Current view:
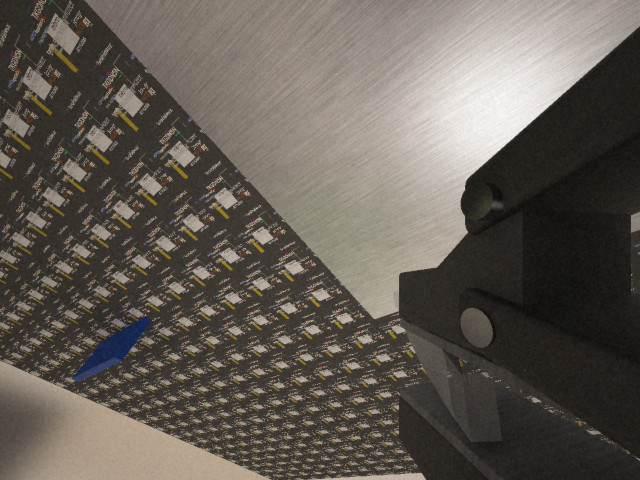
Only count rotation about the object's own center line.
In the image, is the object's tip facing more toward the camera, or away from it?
Away
